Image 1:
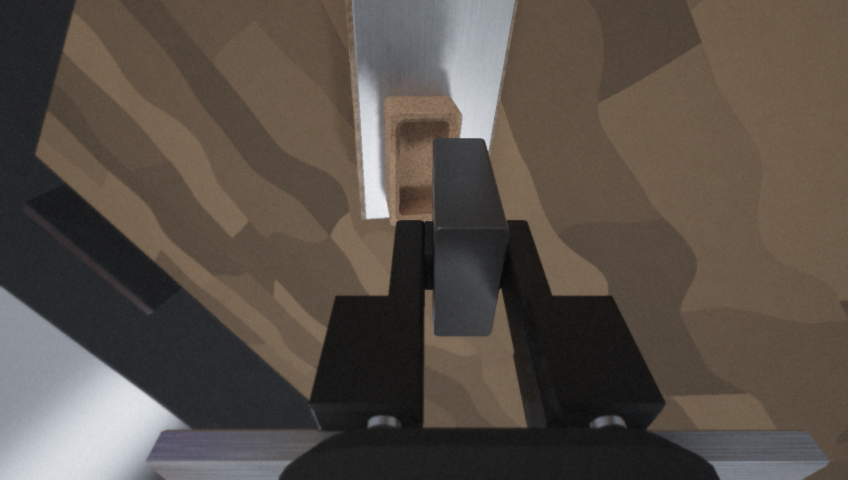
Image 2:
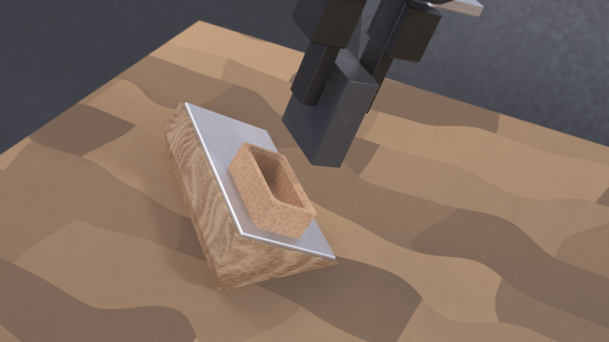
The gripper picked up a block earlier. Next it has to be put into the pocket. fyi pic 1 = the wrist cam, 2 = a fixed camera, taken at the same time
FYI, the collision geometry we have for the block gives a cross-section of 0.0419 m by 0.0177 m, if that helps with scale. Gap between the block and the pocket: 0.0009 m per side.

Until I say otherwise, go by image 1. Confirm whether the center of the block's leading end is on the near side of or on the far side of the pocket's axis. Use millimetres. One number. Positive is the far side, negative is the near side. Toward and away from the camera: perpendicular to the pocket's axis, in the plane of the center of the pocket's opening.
-1.5
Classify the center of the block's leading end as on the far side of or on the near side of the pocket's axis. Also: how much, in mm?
Near side, 1.5 mm
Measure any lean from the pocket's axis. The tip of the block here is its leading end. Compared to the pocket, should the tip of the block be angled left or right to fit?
Left.
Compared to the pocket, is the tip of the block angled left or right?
Right.
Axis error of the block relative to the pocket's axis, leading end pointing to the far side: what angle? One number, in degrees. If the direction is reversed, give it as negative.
5
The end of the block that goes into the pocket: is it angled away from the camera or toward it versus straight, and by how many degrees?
Away from the camera, 5°
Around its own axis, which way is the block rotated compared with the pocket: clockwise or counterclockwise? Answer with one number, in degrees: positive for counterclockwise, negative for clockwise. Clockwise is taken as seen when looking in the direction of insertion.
3
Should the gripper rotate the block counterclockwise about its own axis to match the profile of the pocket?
No
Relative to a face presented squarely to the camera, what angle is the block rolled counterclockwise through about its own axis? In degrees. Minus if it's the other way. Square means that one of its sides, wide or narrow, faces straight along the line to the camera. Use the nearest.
-8
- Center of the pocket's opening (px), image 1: [423, 174]
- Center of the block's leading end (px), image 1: [456, 191]
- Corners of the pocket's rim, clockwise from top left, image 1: [400, 124], [451, 123], [442, 215], [399, 218]
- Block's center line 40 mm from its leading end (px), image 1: [464, 267]
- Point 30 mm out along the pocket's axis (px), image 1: [439, 218]
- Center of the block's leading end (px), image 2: [310, 143]
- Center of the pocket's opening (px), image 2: [279, 176]
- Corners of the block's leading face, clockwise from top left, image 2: [280, 119], [308, 122], [341, 168], [311, 165]
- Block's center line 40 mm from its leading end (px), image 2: [339, 76]
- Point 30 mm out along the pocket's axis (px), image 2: [310, 131]
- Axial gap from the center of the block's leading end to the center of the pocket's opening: 21.4 mm
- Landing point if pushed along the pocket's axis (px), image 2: [288, 175]
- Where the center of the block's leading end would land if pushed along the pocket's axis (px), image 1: [443, 163]
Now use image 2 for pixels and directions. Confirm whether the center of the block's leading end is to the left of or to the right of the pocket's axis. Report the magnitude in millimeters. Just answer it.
Right, 3.4 mm
